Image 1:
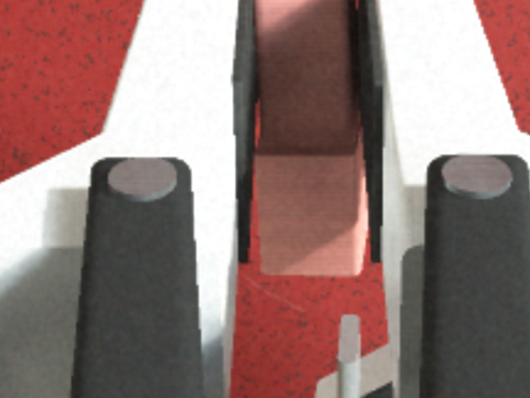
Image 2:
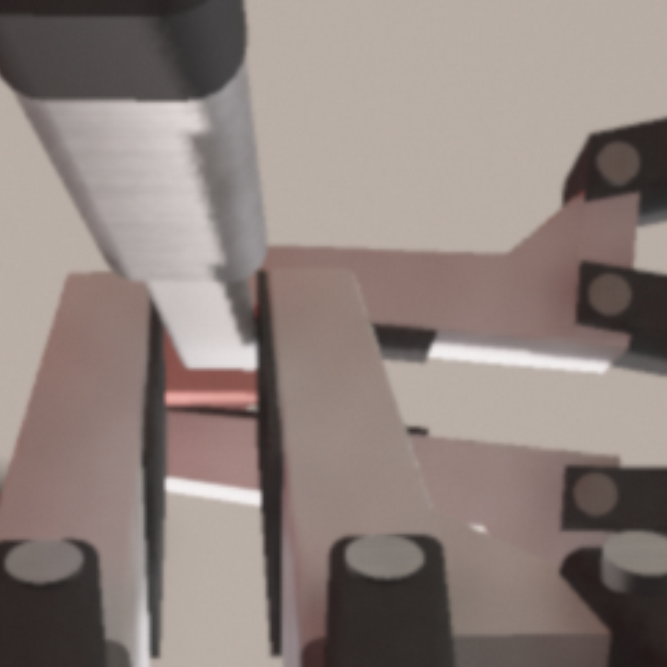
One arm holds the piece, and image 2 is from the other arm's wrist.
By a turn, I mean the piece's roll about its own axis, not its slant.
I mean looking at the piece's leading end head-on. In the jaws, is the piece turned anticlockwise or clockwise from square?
Anticlockwise
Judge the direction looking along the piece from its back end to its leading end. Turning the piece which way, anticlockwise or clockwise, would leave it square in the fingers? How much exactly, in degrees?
7 degrees anticlockwise
